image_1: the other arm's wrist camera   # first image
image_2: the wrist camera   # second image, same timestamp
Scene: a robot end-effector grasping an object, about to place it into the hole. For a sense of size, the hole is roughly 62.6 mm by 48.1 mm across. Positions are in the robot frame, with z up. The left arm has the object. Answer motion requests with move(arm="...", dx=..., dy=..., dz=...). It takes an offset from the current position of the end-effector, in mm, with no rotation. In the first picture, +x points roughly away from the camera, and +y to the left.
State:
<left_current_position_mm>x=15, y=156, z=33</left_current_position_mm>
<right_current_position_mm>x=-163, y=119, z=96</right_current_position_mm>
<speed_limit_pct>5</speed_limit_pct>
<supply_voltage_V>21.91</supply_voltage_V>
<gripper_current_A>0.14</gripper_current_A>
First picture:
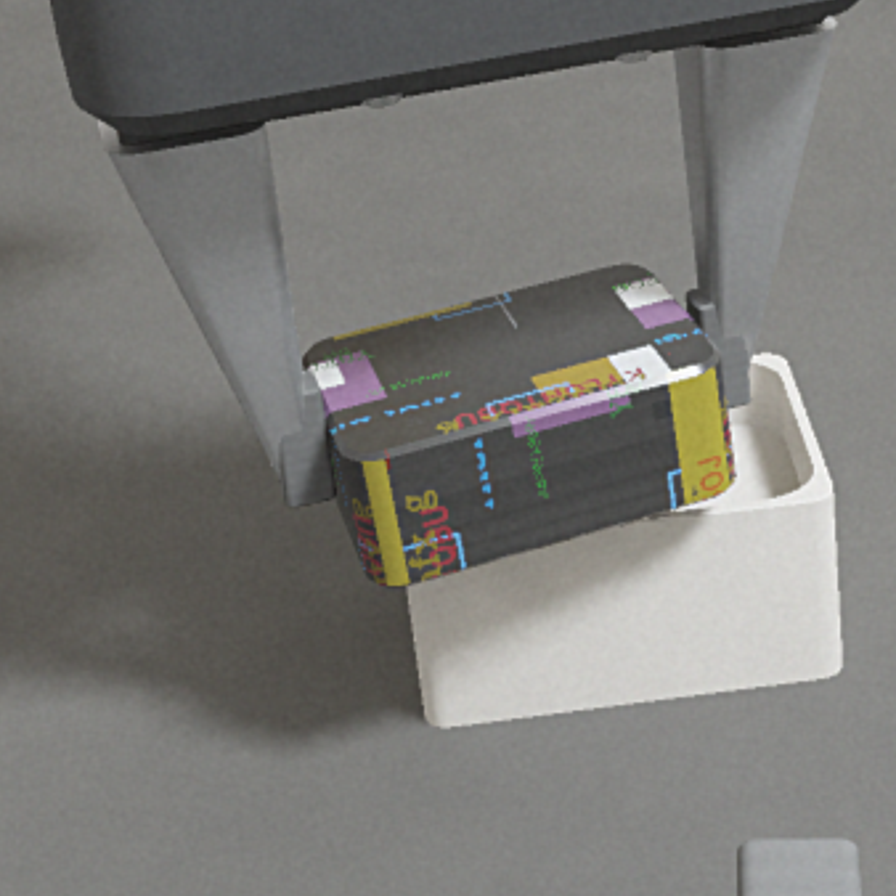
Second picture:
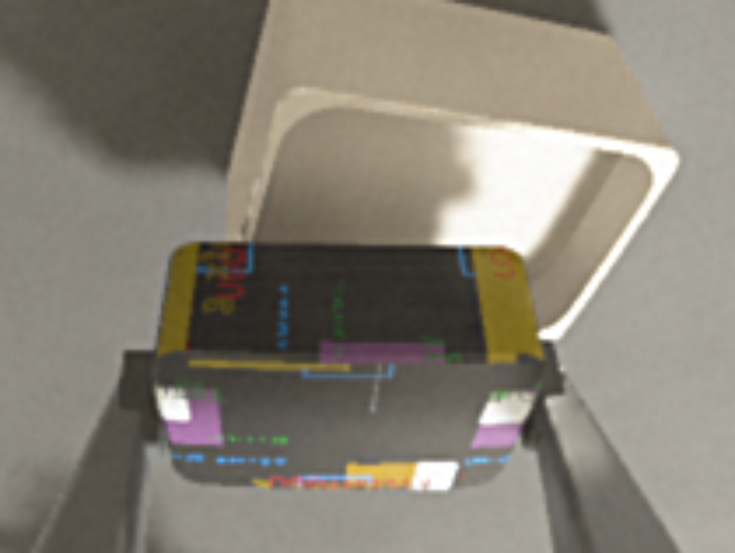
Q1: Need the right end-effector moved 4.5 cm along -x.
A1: move(arm="right", dx=-45, dy=0, dz=0)
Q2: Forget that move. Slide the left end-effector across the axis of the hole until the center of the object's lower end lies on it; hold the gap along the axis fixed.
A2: move(arm="left", dx=19, dy=-12, dz=0)
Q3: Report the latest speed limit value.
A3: 5%
